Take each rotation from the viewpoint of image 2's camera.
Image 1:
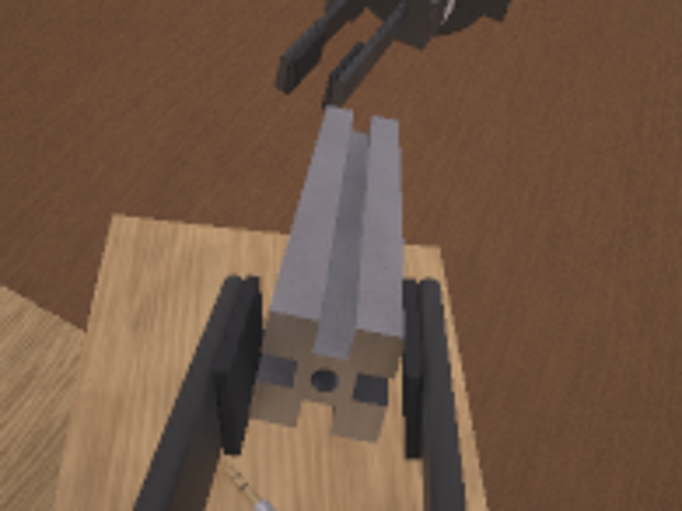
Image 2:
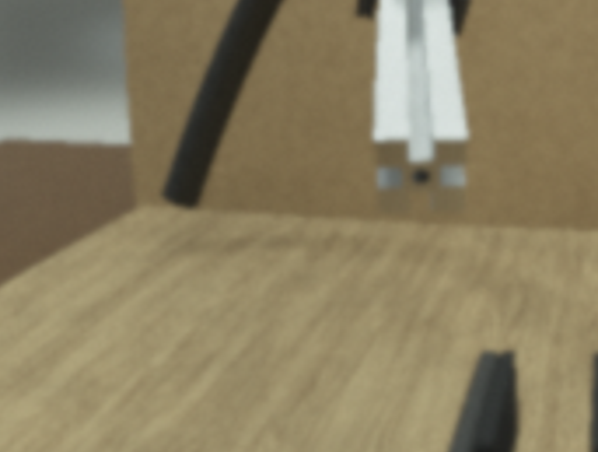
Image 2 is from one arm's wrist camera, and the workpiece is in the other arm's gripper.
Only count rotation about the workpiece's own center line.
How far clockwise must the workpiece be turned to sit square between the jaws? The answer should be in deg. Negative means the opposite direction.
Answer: 13
